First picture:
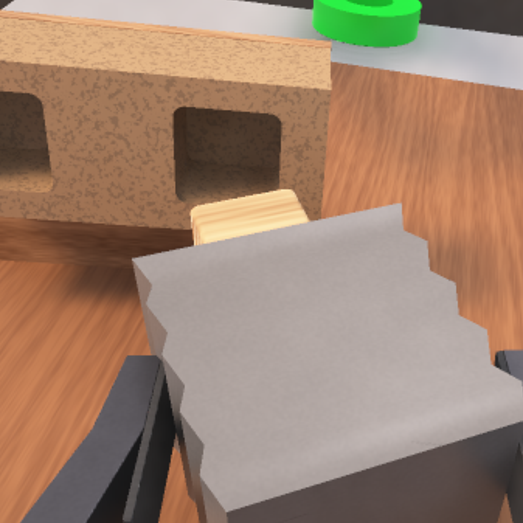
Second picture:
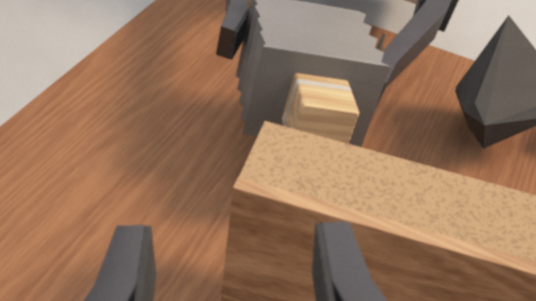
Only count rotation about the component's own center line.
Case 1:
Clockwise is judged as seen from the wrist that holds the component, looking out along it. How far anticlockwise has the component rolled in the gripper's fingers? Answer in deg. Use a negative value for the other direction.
-2
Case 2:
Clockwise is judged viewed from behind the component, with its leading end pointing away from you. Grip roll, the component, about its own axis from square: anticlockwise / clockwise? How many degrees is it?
Clockwise, 2°
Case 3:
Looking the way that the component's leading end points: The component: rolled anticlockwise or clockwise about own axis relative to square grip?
Clockwise
